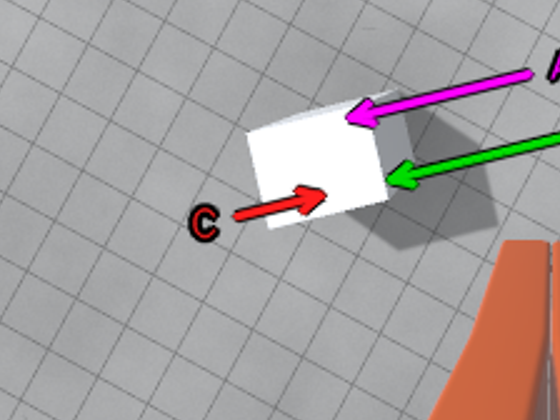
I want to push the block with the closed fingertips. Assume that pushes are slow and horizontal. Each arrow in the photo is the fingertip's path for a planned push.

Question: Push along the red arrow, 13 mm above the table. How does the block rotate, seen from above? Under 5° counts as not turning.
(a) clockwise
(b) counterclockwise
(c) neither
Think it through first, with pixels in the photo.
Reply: The push goes from (237, 216) to (320, 195).
In the photo, it goes mostly right.
The center of mass is at (339, 152).
The push's line passes below the center of mass.
Pushing right, below the center of mass, turns it counterclockwise.
Answer: b
